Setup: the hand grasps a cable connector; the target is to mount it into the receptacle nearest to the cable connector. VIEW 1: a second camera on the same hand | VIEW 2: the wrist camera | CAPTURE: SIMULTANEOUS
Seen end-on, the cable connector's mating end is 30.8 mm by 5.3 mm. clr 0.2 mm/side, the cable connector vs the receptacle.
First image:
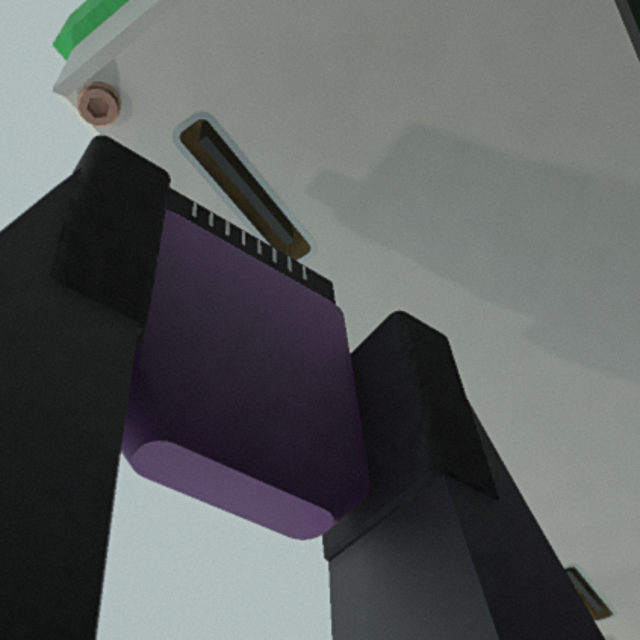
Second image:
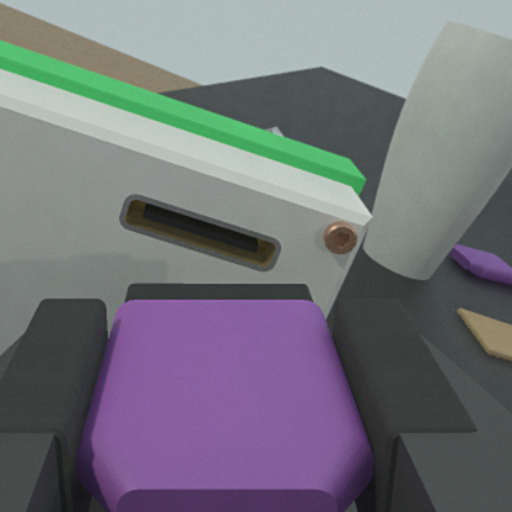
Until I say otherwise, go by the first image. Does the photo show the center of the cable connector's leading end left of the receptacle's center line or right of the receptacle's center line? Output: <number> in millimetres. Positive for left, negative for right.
+1

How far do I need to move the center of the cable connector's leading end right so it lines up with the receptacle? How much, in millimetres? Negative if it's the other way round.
+1

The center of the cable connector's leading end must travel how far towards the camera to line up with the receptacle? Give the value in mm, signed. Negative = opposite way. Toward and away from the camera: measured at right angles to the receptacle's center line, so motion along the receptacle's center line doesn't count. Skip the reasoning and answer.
-4

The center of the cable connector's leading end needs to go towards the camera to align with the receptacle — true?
no

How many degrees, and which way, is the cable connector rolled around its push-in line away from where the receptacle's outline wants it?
19° counterclockwise.

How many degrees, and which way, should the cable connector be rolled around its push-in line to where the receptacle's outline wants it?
19° clockwise.

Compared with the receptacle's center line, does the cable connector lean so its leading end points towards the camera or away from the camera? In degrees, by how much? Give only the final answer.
0°
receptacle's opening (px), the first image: (248, 196)
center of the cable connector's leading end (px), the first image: (240, 246)
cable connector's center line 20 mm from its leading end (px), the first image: (239, 335)
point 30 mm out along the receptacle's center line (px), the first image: (249, 303)
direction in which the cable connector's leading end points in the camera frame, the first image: [0.00, -0.65, 0.76]
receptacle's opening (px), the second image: (200, 233)
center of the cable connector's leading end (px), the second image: (218, 296)
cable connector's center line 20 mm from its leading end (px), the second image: (221, 367)
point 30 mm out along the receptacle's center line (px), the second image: (199, 310)
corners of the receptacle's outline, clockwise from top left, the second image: (131, 197), (277, 244), (267, 268), (123, 222)
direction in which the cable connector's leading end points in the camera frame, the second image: [0.00, -0.30, 0.95]
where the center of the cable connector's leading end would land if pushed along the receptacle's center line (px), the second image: (216, 244)
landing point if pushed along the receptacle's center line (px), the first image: (241, 175)

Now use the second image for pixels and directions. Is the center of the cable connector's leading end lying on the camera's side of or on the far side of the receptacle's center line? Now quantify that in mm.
2 mm to the far side

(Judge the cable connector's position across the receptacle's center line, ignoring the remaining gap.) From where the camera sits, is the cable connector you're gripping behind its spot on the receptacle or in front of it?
Behind
